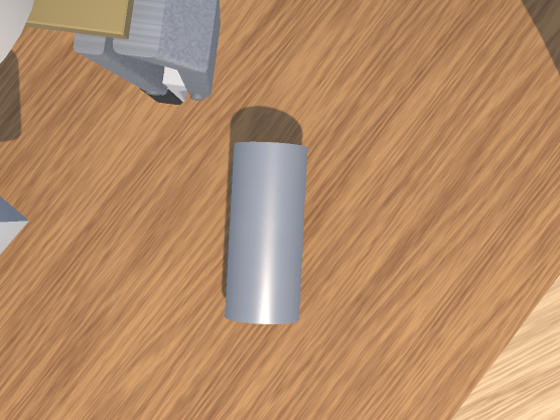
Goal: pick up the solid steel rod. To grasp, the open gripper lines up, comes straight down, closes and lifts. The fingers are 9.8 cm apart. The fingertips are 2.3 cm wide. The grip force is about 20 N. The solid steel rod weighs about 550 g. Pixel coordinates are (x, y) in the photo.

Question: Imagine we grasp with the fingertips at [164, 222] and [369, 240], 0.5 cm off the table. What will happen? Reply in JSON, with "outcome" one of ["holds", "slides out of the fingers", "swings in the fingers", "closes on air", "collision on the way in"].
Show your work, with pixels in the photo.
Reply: Way in: clear.
The fingers overlap it by 2.9 cm from their tips.
Width at the pads: 3.4 cm
Once gripped, the pads press on it head-on.
Weight: about 550 g
Center of mass: [266, 231], 0.0 cm horizontally from the middle of where it's gripped
The pads can hold that.
Answer: {"outcome": "holds"}
